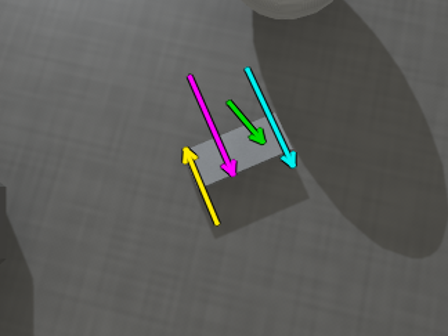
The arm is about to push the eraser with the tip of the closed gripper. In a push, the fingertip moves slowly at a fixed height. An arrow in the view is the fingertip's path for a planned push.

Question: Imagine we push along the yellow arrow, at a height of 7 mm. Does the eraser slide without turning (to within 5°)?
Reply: No.
